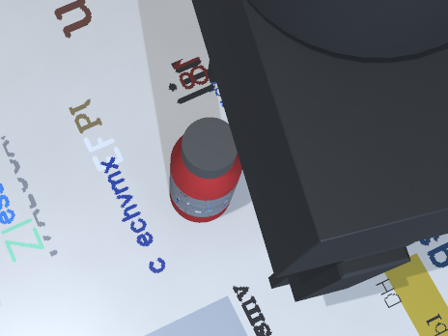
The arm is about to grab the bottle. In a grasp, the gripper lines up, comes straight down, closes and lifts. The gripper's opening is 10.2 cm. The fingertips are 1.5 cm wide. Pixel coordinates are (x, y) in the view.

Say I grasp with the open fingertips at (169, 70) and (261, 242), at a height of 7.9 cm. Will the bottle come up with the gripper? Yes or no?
Yes
